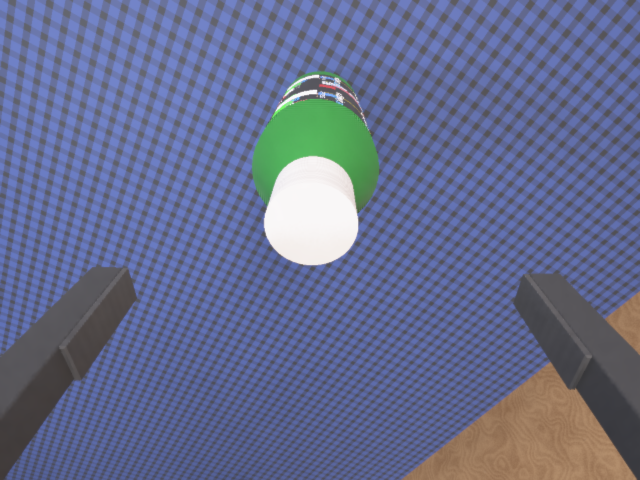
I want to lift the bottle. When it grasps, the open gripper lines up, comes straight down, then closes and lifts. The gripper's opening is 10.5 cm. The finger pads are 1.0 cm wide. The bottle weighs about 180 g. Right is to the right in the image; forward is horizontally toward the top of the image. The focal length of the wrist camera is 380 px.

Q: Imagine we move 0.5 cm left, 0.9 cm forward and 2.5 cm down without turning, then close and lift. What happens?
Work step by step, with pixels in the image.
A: Open fingertips: (144, 212) and (475, 217)
Their height above the table: 14.3 cm
Way in: clear.
The fingers overlap it by 0.8 cm from their tips.
Width at the pads: 2.7 cm
Once gripped, the pads press on it head-on.
Weight: about 180 g
Center of mass: (317, 142), 0.1 cm horizontally from the middle of where it's gripped
The pads can hold that.
Answer: It's held firmly, and lifts cleanly.

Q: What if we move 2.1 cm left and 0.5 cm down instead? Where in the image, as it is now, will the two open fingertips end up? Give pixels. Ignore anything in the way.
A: (70, 270) and (435, 276)

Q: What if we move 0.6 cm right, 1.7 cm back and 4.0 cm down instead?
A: (205, 255) and (476, 258)

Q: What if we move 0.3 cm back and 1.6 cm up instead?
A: (106, 333) and (543, 341)

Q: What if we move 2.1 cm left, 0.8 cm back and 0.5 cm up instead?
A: (56, 317) and (441, 323)

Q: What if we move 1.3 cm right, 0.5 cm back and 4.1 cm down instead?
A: (219, 227) and (500, 230)

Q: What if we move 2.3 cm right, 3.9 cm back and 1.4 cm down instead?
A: (242, 346) and (536, 351)
